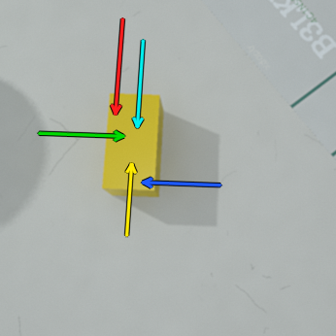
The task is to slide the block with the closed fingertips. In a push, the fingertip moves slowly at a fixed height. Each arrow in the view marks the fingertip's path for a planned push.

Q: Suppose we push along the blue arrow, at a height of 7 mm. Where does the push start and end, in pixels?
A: From [219, 185] to [143, 182]

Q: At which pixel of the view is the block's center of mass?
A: [135, 146]

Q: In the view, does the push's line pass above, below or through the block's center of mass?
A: Below it

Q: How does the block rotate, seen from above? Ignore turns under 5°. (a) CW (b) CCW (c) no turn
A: a
